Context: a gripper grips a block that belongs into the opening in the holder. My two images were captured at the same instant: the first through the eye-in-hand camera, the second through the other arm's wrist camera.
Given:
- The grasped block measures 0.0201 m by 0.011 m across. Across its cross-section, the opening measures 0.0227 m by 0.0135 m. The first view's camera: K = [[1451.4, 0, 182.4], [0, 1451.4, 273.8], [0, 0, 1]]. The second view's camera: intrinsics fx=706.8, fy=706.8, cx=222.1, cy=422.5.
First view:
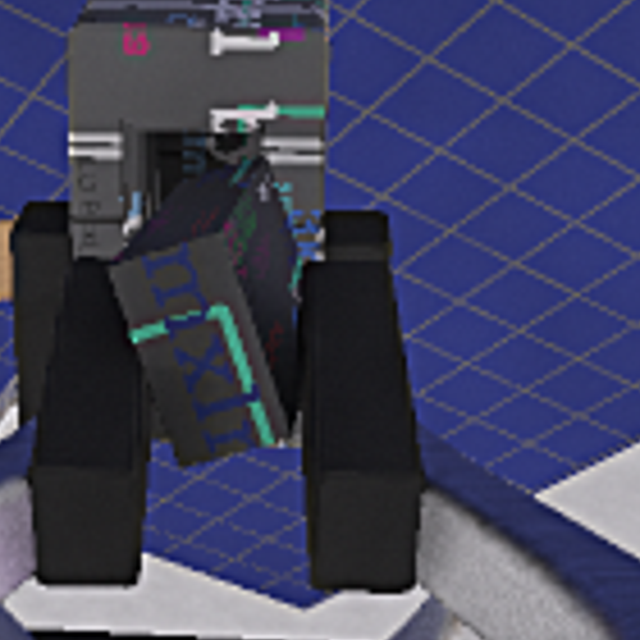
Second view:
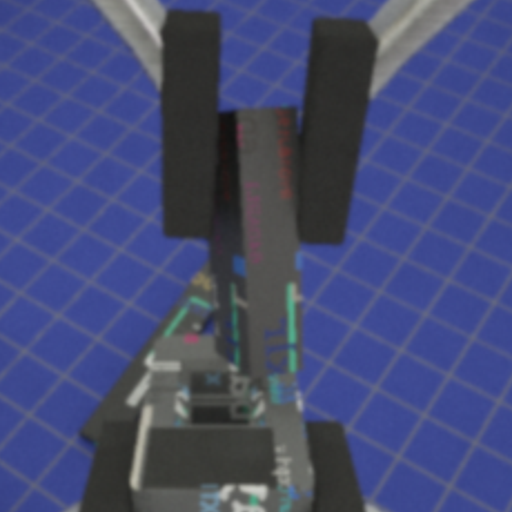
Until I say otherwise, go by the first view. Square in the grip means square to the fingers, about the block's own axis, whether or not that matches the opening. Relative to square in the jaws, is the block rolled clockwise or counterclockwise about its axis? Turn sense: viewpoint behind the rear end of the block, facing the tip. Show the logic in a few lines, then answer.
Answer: Across its tip, its midline runs from (207, 259) to (292, 232)
Square in the fingers, that would run from (205, 244) to (295, 247)
So it's rolled about 19° counterclockwise
So: Counterclockwise

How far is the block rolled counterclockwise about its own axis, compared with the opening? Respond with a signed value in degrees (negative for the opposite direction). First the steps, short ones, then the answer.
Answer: Across its tip, its midline runs from (207, 259) to (292, 232)
Matched to the opening, that would run from (205, 243) to (295, 248)
So it's rolled about 20° counterclockwise
So: 20

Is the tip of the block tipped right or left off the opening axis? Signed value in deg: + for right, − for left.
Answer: 5

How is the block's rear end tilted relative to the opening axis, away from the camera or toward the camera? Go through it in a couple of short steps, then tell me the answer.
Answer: If it were straight, the block would be seen about 23° from end-on
It's seen about 13° from end-on
Its rear end leans 23 - 13 = 10° toward the camera, so its tip points away from the camera
So: Toward
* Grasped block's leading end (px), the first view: (249, 245)
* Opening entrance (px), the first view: (191, 222)
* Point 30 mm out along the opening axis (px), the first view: (171, 328)
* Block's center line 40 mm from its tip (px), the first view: (209, 333)
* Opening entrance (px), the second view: (220, 389)
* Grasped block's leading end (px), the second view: (257, 360)
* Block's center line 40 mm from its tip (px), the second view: (247, 150)
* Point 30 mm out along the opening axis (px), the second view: (219, 250)
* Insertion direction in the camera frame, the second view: [0.00, 0.83, 0.56]
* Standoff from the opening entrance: 6.8 mm
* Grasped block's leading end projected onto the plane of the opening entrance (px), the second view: (256, 389)
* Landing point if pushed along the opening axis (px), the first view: (251, 224)
